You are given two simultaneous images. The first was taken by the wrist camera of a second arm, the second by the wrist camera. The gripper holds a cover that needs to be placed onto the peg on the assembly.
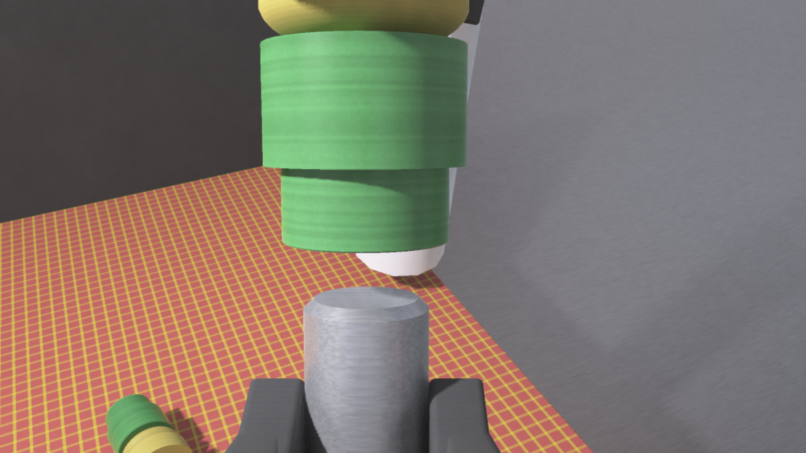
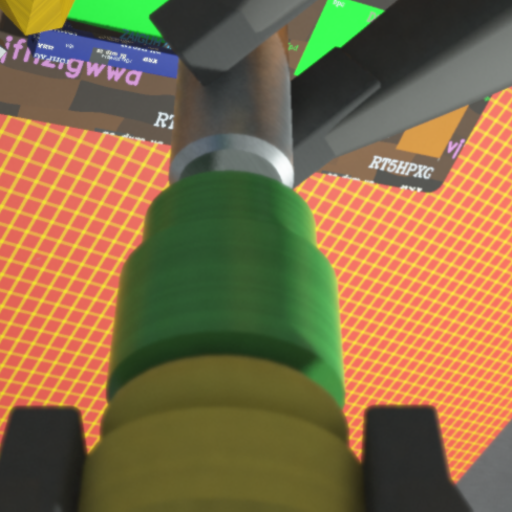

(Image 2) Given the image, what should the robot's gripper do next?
It's lined up and straight, so slide it straight on.
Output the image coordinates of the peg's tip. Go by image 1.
[366, 297]
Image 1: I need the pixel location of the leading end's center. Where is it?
[366, 240]
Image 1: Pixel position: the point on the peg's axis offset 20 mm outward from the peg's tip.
[365, 192]
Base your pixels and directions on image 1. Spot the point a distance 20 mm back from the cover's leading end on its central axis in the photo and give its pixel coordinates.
[365, 133]
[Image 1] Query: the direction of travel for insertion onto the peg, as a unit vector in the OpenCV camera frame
[0.00, 0.99, 0.12]
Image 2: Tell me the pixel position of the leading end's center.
[229, 229]
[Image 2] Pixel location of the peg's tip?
[230, 187]
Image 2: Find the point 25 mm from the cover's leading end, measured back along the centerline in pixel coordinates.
[226, 343]
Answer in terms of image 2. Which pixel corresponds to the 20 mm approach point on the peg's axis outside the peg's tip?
[228, 268]
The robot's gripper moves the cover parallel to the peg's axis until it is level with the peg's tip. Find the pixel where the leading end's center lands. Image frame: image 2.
[230, 187]
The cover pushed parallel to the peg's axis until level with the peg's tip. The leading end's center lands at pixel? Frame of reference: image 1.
[366, 297]
